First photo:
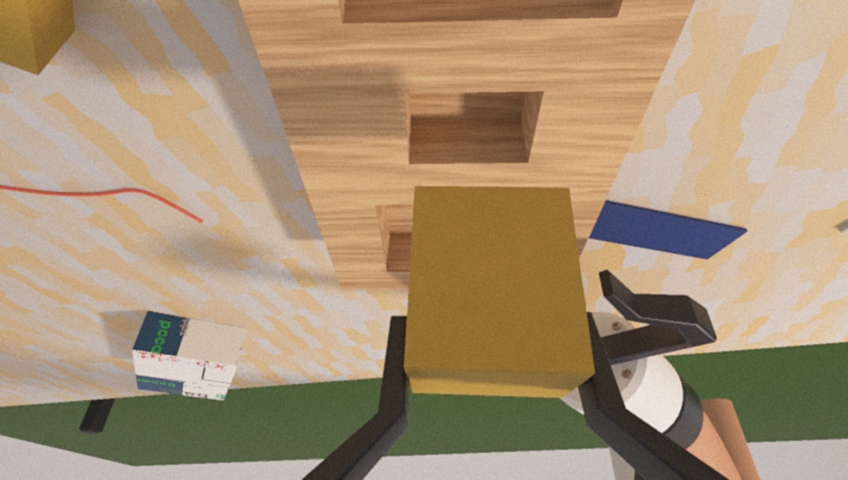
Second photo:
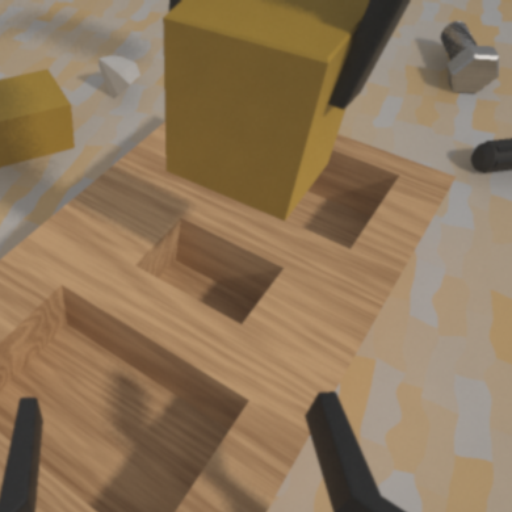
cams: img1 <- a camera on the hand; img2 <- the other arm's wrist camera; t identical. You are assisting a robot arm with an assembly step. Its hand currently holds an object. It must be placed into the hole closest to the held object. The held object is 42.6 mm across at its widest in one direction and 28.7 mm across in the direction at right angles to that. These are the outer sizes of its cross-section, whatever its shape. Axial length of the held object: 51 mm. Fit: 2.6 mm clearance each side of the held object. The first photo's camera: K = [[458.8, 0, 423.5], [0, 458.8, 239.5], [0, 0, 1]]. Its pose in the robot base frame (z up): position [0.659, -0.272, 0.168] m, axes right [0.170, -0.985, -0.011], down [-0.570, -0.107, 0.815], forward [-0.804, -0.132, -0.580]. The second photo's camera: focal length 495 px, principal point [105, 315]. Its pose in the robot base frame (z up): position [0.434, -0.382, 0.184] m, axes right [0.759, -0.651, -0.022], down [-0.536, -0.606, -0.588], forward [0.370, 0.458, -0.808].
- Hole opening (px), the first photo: [470, 130]
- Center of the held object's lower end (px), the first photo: [486, 212]
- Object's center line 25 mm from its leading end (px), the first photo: [489, 288]
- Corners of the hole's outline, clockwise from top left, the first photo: [403, 93], [544, 91], [528, 162], [408, 164]
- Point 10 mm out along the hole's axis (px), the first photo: [472, 149]
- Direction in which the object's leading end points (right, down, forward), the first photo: [0.04, -0.88, 0.48]
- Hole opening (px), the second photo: [208, 266]
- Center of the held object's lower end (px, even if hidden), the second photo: [244, 169]
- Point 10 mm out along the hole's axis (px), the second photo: [212, 249]
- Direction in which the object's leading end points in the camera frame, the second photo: [0.12, 0.52, 0.84]
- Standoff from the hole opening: 44.0 mm
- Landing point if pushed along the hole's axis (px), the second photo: [222, 260]
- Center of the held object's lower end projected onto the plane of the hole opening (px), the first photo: [478, 117]
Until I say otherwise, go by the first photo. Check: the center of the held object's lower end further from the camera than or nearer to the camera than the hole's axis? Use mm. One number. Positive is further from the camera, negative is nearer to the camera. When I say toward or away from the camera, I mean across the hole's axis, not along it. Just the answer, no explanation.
-5.9
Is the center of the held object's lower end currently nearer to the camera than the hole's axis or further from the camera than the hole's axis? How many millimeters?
Nearer, 5.9 mm
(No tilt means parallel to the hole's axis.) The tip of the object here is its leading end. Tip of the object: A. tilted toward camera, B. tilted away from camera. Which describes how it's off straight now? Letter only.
A
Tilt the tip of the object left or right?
Left
